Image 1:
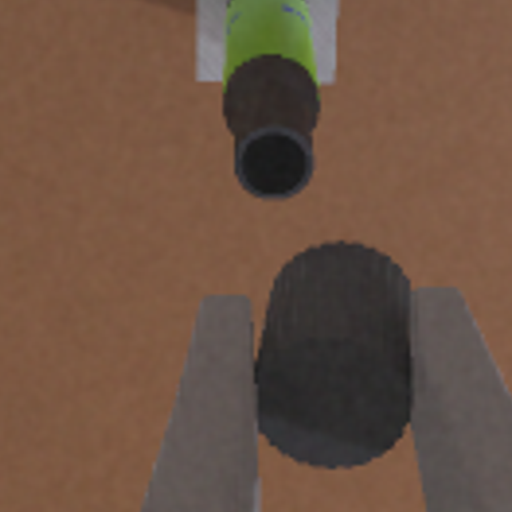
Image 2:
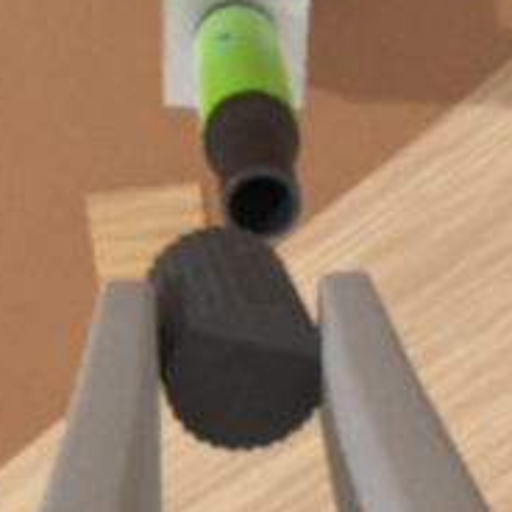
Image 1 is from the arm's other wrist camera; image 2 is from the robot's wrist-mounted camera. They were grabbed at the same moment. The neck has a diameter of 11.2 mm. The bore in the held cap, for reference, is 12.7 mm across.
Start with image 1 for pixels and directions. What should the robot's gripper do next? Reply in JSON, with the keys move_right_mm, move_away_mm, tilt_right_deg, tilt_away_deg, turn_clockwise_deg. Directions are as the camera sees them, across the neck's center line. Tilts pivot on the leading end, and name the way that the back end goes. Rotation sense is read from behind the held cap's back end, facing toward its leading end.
{"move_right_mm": -7.2, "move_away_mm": -4.9, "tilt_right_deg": 7, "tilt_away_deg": -3, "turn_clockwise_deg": 0}
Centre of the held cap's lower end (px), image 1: (342, 305)
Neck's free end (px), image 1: (274, 164)
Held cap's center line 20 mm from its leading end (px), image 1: (330, 398)
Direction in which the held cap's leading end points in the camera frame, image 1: [0.08, -0.55, 0.83]
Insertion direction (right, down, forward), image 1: [-0.04, -0.50, 0.86]
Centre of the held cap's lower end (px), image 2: (215, 295)
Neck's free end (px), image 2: (261, 205)
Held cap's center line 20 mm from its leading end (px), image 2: (245, 373)
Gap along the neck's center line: 34.3 mm
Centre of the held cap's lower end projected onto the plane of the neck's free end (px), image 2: (205, 177)
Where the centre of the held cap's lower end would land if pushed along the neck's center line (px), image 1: (328, 192)
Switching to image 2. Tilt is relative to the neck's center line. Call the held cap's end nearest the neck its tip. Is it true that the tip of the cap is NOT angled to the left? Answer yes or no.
no
